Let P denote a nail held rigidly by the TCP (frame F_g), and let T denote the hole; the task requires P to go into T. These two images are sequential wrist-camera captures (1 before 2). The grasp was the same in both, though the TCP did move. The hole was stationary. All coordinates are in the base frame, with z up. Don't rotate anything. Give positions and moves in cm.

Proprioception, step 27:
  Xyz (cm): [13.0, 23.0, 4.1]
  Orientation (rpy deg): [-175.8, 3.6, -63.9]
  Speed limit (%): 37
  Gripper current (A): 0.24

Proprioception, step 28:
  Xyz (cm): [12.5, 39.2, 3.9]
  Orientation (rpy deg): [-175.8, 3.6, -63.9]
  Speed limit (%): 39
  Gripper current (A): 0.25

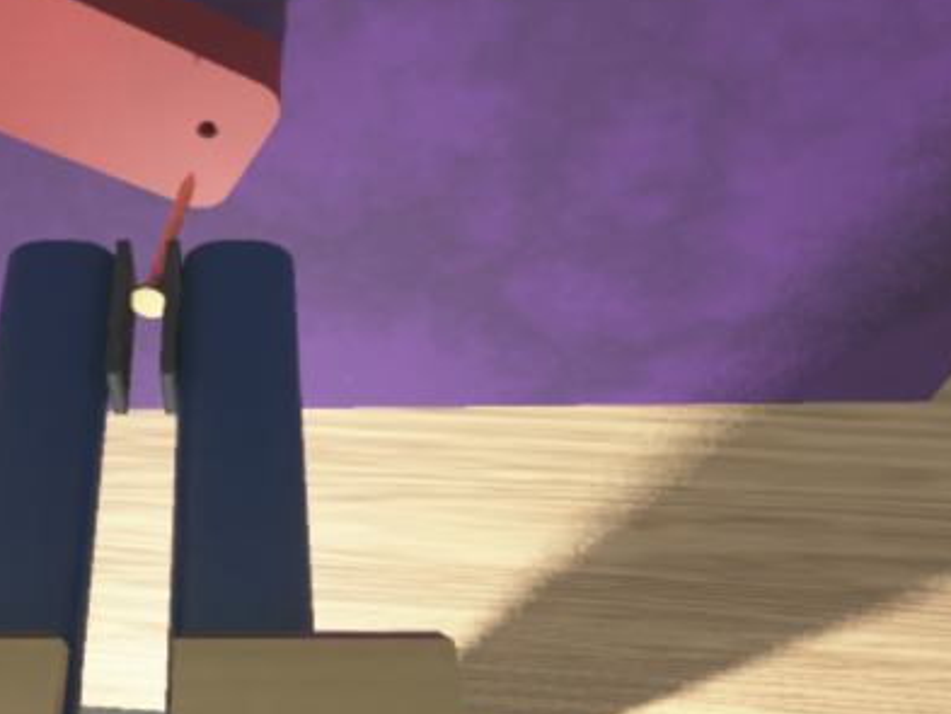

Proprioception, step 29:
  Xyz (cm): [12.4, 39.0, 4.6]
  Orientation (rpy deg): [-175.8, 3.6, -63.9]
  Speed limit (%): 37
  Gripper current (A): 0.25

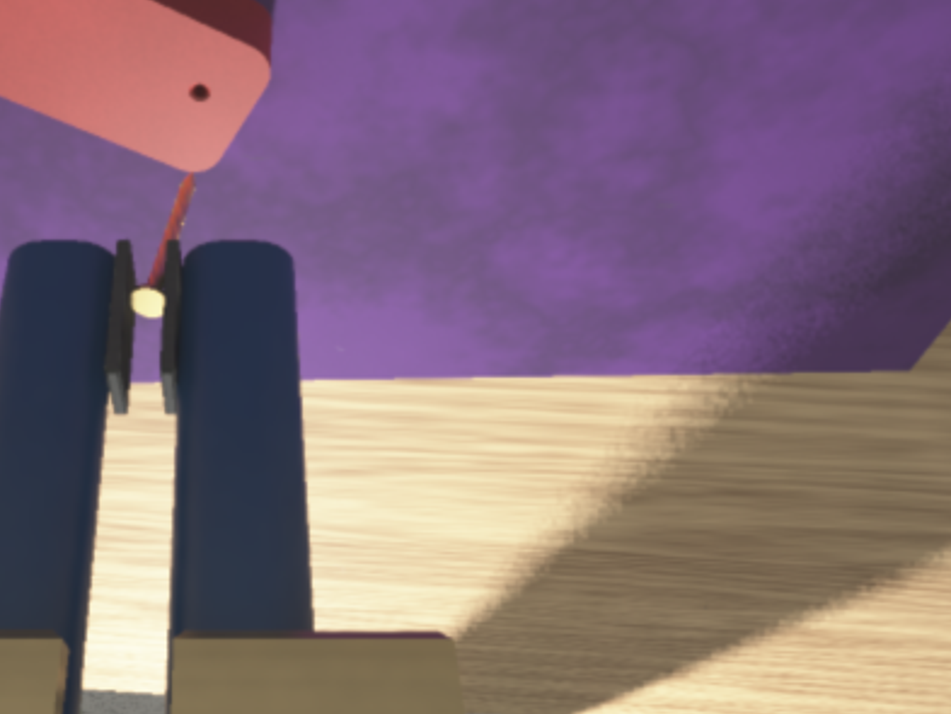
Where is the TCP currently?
[12.4, 39.0, 4.6]
